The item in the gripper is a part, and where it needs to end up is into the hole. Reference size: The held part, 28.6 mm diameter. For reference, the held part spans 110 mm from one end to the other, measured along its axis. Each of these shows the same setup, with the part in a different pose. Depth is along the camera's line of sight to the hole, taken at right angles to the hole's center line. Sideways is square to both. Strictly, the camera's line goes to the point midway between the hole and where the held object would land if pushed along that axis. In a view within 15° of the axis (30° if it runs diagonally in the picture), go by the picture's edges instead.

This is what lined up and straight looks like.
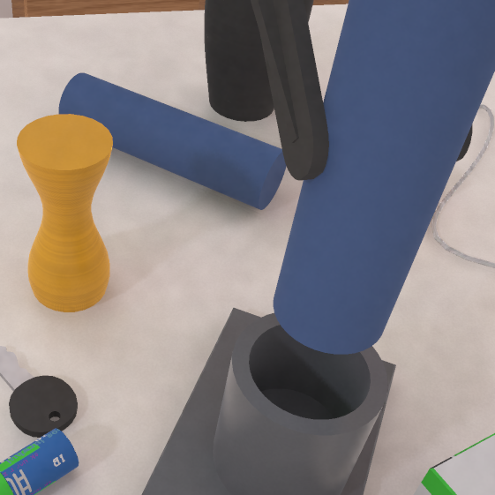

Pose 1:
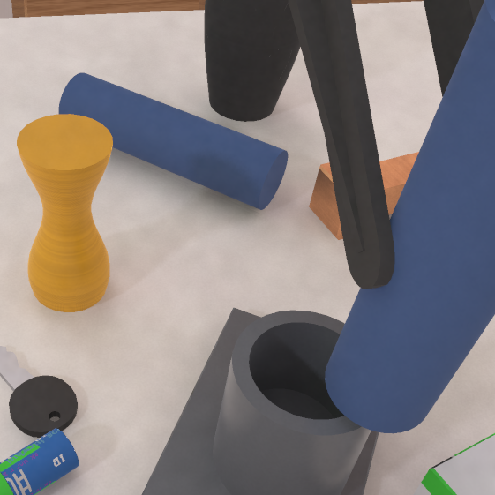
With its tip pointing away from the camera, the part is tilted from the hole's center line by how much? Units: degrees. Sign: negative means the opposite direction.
3
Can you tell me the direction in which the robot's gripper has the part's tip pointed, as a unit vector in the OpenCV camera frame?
[-0.06, 0.66, 0.75]

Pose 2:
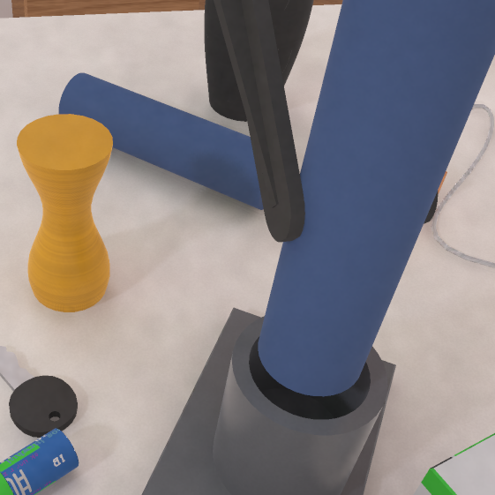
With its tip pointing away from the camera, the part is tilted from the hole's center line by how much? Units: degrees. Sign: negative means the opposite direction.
0
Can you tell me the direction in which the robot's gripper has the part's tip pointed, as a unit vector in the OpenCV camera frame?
[-0.05, 0.71, 0.70]

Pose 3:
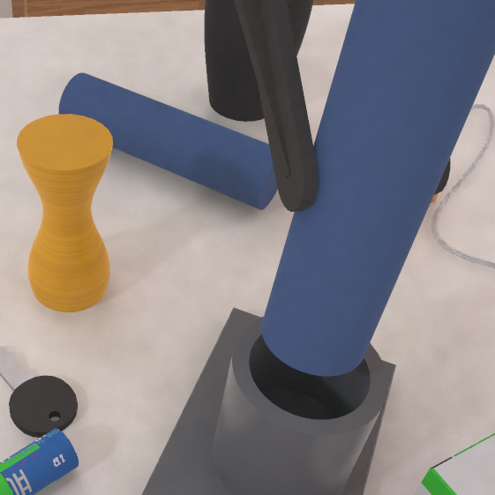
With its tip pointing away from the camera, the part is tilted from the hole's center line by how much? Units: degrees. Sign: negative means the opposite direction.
-5
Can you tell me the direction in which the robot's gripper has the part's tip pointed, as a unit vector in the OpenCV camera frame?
[-0.10, 0.76, 0.64]

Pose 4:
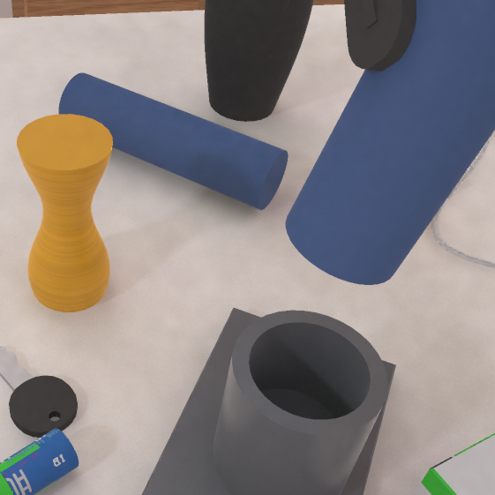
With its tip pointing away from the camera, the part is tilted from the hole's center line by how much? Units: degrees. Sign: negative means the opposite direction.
-8
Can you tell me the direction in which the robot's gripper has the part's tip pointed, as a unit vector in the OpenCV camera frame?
[-0.28, 0.72, 0.64]

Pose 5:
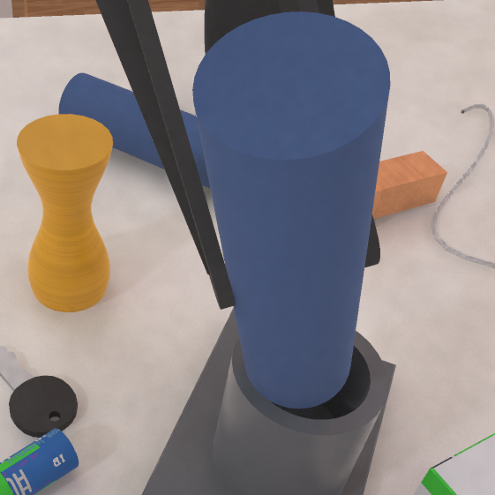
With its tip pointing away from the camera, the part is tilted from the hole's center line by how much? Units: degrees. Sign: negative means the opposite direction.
20
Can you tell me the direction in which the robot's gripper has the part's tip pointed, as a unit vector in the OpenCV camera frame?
[0.19, 0.48, 0.86]

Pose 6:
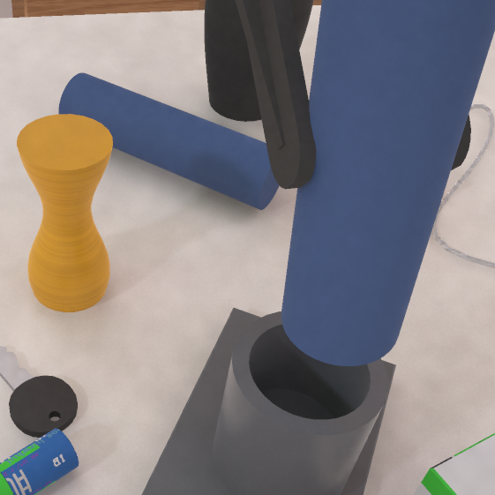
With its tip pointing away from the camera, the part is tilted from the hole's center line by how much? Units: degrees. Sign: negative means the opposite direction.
3
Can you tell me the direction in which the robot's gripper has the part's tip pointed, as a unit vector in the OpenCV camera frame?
[0.05, 0.70, 0.72]

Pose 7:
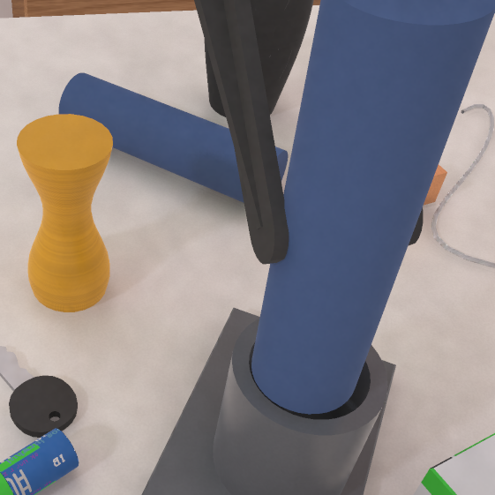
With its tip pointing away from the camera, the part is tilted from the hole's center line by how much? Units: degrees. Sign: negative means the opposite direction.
2
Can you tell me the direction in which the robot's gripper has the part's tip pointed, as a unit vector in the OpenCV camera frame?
[-0.01, 0.70, 0.72]
